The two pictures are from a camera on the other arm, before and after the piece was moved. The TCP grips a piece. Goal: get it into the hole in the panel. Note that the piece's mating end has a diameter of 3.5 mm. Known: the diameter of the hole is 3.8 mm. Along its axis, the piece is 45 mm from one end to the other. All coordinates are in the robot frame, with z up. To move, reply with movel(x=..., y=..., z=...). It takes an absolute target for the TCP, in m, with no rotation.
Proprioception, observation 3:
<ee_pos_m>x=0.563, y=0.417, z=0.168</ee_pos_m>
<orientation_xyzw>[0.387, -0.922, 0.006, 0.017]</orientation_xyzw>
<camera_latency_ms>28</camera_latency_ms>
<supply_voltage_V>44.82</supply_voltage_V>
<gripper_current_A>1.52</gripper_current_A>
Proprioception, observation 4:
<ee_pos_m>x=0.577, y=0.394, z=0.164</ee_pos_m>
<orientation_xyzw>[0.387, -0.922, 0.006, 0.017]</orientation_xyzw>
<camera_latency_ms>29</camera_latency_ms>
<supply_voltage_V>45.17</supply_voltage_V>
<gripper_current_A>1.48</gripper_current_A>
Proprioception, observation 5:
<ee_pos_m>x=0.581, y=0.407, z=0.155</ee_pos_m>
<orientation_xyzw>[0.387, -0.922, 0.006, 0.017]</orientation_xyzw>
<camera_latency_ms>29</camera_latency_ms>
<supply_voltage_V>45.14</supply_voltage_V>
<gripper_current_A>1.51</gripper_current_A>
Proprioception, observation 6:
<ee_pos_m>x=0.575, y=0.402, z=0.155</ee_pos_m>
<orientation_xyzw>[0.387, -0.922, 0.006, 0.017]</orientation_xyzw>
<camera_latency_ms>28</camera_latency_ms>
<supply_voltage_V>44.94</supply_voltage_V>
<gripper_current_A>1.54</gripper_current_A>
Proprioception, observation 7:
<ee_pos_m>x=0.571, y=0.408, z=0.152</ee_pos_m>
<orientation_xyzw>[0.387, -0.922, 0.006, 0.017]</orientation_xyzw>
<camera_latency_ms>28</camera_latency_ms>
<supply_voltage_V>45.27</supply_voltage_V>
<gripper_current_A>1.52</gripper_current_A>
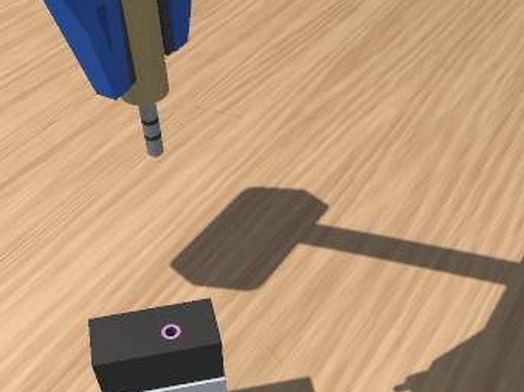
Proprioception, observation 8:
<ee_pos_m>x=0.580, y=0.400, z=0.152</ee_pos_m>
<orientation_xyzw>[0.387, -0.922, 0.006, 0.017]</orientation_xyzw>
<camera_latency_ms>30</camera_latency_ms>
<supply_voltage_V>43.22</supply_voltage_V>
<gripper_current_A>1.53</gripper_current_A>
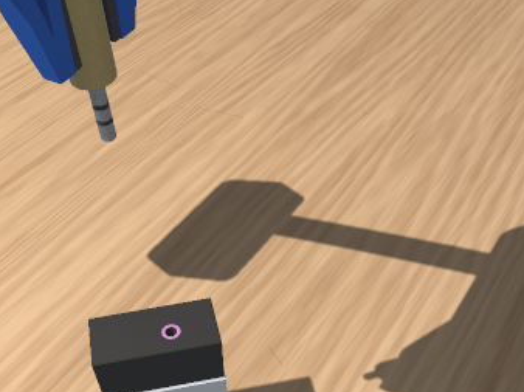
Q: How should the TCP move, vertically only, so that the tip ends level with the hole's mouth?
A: movel(x=0.580, y=0.400, z=0.084)
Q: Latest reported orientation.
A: [0.387, -0.922, 0.006, 0.017]
